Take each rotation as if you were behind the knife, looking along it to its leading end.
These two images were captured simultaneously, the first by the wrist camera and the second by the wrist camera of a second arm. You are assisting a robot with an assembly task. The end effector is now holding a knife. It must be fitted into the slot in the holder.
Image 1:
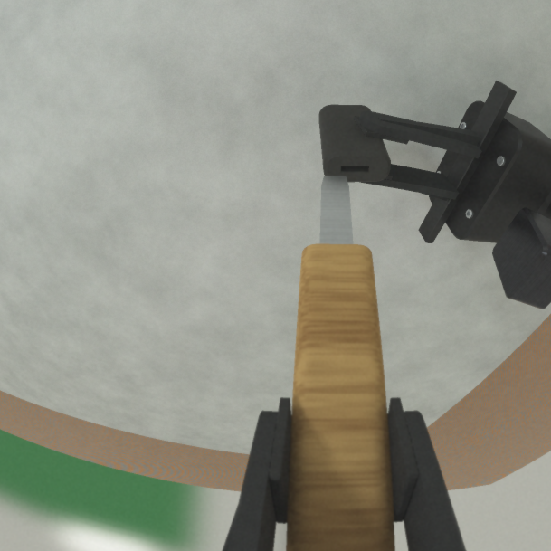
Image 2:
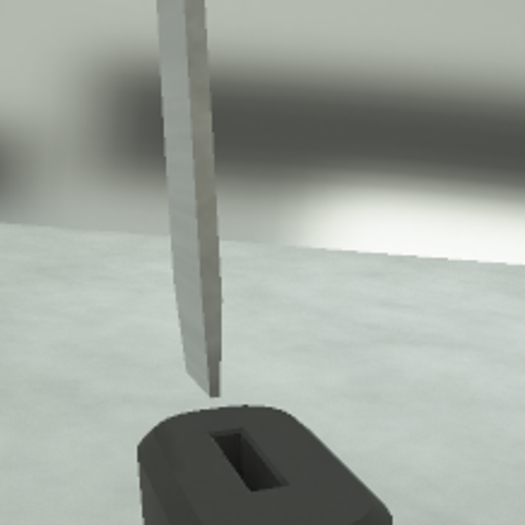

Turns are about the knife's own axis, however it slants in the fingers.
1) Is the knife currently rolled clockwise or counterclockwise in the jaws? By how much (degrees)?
0°
